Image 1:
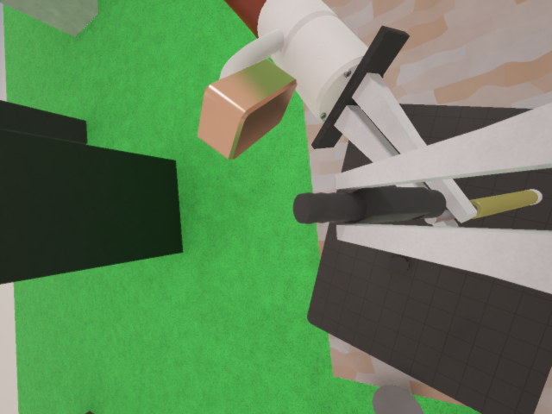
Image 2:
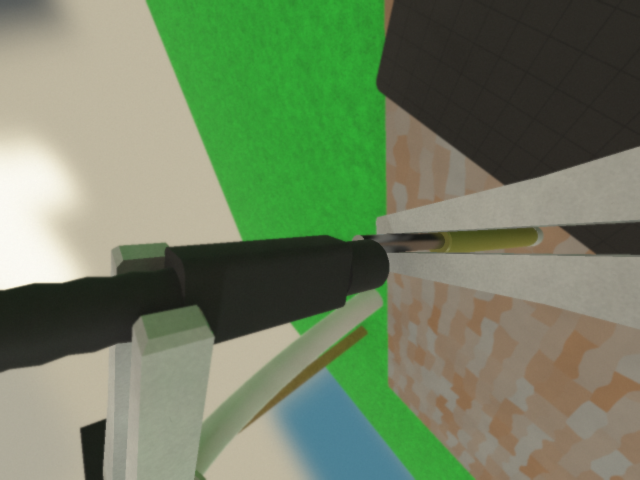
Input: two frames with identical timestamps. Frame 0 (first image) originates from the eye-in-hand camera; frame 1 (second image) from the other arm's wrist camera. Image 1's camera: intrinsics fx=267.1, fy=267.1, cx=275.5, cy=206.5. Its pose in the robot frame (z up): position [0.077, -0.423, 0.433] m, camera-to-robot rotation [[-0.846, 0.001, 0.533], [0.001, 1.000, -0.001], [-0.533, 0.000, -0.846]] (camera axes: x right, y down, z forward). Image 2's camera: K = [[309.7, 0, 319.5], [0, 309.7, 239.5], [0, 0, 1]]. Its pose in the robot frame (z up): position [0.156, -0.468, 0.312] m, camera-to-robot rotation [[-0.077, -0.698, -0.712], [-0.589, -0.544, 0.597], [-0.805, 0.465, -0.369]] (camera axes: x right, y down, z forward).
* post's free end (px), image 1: (430, 218)
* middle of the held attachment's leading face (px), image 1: (431, 203)
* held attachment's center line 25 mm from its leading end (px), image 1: (401, 204)
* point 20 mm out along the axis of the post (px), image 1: (407, 222)
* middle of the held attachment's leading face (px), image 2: (369, 263)
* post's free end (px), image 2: (358, 245)
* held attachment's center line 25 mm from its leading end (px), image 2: (304, 275)
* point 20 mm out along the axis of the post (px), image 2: (306, 248)
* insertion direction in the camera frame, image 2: [0.80, -0.03, 0.60]
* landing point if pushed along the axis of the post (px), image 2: (371, 263)
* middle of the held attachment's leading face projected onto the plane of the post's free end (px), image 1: (432, 203)
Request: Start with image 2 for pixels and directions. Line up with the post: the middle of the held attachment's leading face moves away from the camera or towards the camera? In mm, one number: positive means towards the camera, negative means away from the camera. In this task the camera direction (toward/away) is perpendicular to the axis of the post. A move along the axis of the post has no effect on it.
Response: -5.1
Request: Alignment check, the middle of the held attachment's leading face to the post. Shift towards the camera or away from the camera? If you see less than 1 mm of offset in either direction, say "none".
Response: away
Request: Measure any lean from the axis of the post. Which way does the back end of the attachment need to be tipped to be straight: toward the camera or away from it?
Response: The back end needs to be tipped away from the camera.
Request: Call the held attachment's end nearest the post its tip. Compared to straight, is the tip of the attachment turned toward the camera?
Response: No
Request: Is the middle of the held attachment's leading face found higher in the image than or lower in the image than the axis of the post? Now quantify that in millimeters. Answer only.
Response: 6.1 mm lower
